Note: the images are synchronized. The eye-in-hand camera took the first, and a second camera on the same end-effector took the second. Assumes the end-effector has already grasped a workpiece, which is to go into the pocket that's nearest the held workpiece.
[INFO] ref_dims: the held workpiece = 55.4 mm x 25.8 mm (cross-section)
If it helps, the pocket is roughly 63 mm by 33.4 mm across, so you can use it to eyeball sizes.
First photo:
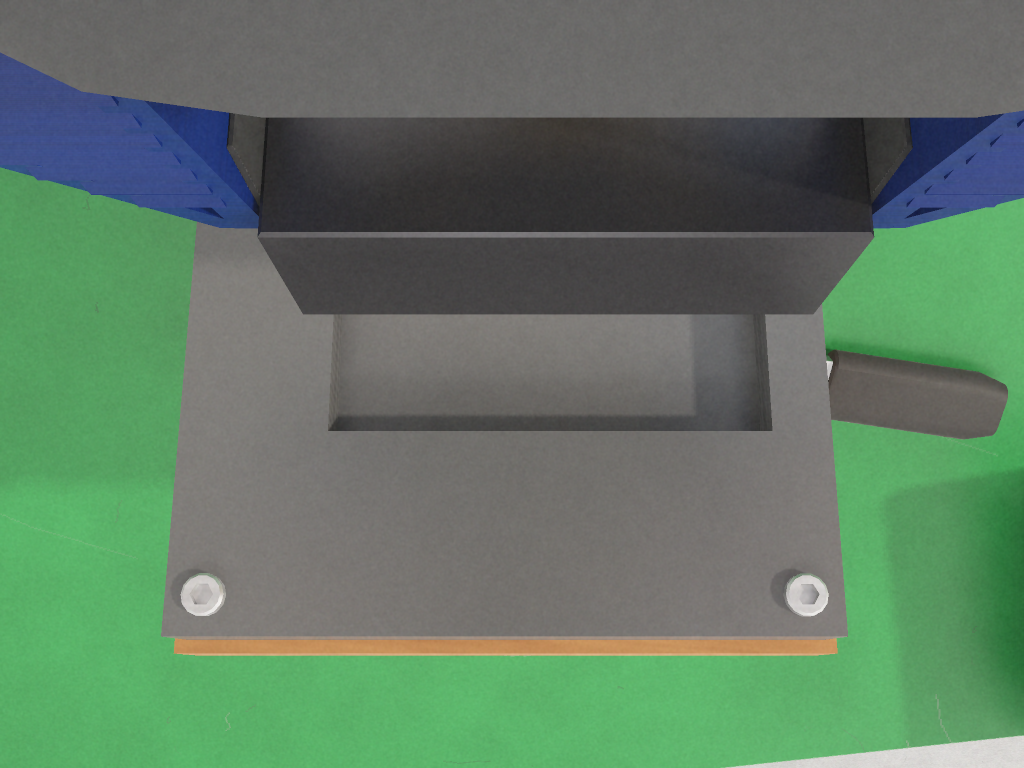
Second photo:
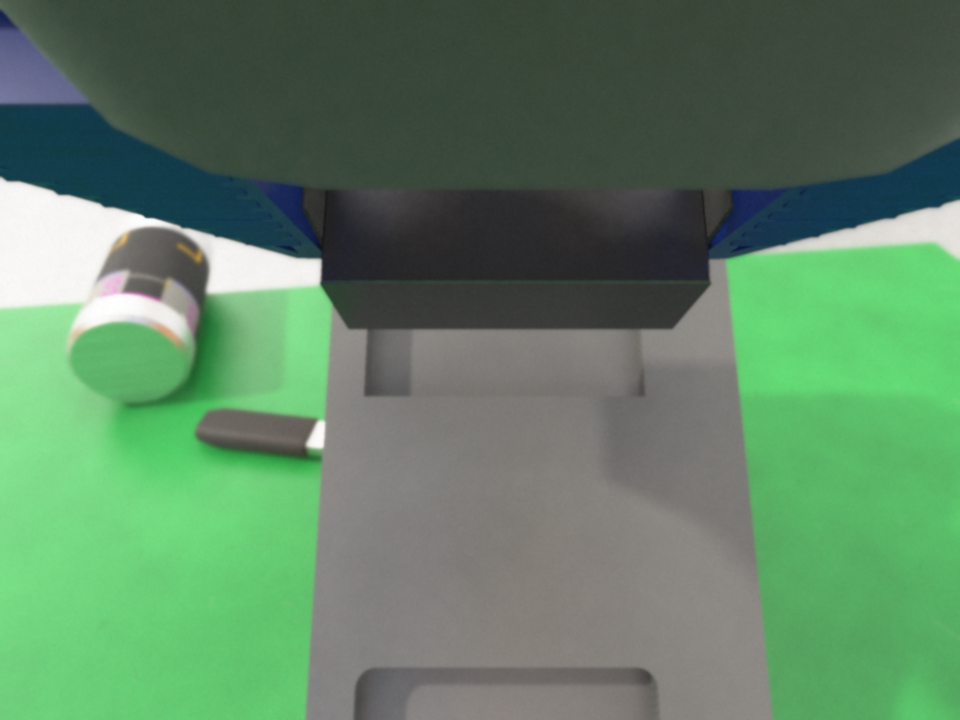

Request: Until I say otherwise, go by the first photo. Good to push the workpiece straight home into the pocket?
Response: Yes. It's lined up and straight, so push it straight in.
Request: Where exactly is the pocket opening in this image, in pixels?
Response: (549, 319)
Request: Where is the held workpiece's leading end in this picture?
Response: (557, 206)
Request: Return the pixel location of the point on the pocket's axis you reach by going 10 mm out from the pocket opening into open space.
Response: (551, 295)
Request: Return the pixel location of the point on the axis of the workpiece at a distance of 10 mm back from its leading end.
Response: (560, 165)
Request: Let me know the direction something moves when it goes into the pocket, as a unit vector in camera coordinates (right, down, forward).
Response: [0.00, 0.27, 0.96]
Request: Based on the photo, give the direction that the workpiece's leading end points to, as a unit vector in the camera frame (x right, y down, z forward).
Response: [0.00, 0.27, 0.96]
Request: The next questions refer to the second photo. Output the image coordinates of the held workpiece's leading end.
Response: (509, 260)
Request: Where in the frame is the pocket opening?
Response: (504, 325)
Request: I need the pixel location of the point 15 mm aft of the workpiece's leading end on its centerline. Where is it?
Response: (512, 221)
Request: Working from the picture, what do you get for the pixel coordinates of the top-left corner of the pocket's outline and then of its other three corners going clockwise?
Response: (370, 258), (636, 258), (645, 396), (363, 396)
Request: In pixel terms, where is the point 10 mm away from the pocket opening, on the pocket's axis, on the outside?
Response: (505, 311)
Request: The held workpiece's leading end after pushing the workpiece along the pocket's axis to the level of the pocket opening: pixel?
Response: (504, 327)
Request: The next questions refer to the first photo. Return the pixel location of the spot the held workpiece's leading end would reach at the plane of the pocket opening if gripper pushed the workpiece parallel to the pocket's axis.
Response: (548, 317)
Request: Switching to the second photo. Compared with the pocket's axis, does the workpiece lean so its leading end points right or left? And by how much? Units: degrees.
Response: 0.1 degrees left
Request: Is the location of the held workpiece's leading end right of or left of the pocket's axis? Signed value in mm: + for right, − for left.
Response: 0.2
